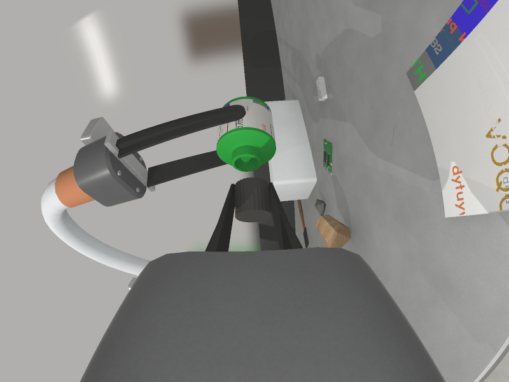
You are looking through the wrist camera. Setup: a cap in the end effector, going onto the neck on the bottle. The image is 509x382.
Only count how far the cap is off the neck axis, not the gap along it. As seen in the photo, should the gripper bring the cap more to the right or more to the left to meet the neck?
It should bring it more to the left.
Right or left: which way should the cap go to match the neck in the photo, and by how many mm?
Left, 4 mm
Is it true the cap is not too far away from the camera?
No
